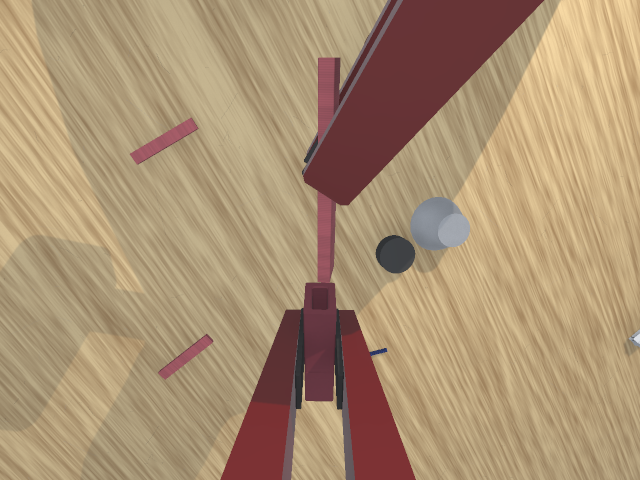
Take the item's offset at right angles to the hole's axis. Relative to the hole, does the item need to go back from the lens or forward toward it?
Forward toward the lens, 0.7 mm.

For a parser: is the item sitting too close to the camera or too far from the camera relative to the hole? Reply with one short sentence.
It is too far from the camera.

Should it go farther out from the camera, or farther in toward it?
Farther in toward the camera, 0.7 mm.

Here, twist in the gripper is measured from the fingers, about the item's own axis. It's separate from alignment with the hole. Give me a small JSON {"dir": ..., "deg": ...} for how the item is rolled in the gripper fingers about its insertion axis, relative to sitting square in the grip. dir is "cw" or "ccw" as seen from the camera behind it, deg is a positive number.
{"dir": "cw", "deg": 10}

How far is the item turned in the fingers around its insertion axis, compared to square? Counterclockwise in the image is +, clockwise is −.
-10°

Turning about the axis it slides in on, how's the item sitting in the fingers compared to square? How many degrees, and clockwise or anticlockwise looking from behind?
10 degrees clockwise

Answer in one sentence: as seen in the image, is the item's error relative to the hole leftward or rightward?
Its error is rightward.

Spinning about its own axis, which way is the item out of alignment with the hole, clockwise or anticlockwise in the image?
It's out clockwise.
